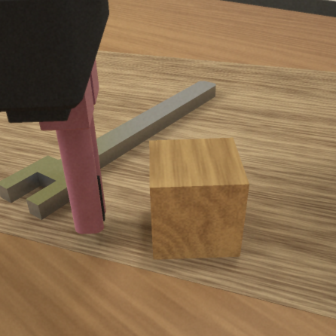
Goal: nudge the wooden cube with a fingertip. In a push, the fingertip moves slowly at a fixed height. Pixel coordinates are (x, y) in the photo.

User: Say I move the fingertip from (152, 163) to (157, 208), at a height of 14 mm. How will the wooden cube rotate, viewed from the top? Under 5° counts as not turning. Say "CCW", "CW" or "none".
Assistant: CCW
